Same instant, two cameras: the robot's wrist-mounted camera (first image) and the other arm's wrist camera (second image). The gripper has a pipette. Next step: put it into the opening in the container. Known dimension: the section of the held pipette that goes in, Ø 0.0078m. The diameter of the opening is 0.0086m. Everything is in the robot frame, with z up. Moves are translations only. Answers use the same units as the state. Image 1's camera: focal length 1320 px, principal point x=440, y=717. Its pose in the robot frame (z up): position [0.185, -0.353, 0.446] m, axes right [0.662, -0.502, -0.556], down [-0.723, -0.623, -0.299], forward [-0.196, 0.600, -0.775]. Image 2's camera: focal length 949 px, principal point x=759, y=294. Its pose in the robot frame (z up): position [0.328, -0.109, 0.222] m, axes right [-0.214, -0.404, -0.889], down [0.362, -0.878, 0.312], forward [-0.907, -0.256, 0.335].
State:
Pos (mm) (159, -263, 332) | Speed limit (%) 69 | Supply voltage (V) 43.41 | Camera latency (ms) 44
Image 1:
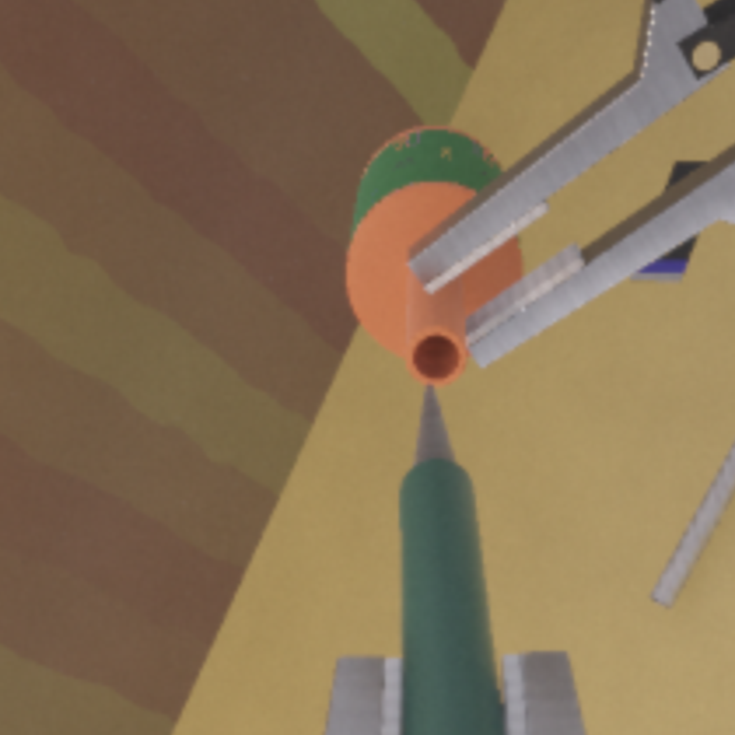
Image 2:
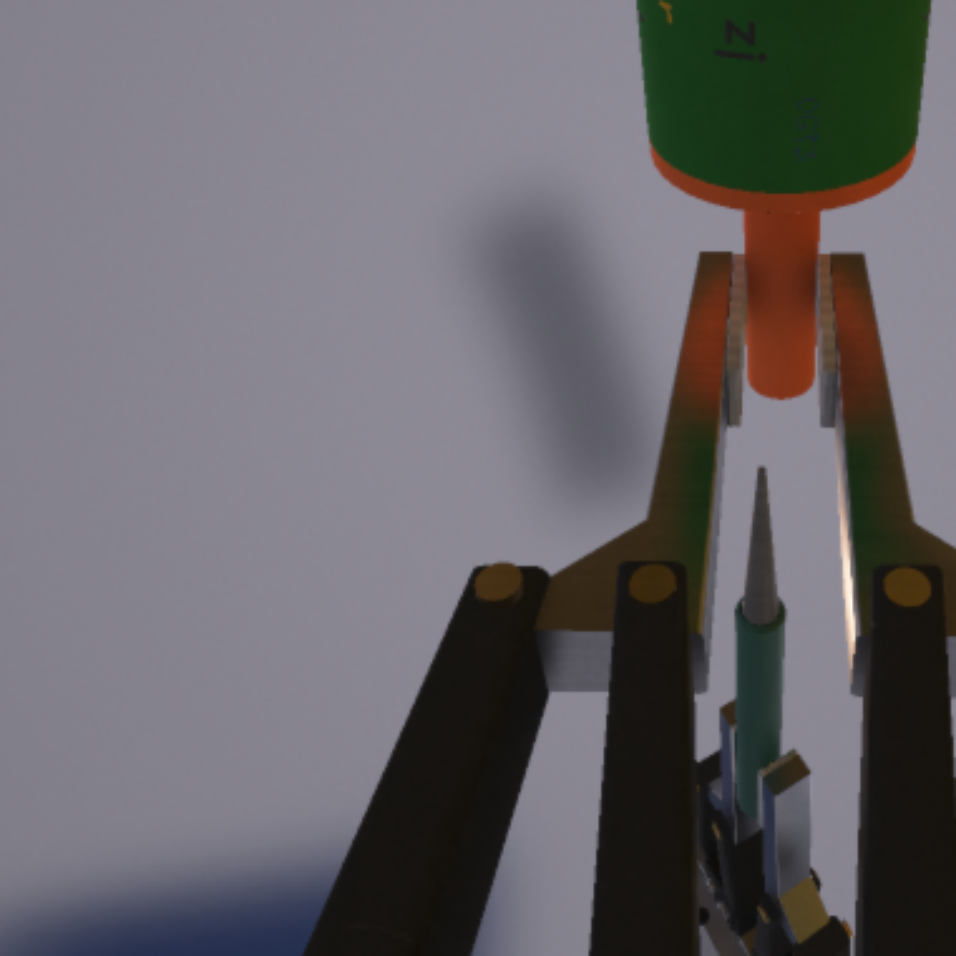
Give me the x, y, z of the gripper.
(159, -263, 332)

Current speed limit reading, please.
69%

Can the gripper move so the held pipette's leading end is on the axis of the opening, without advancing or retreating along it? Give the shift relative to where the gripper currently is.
(-1, -1, -3)
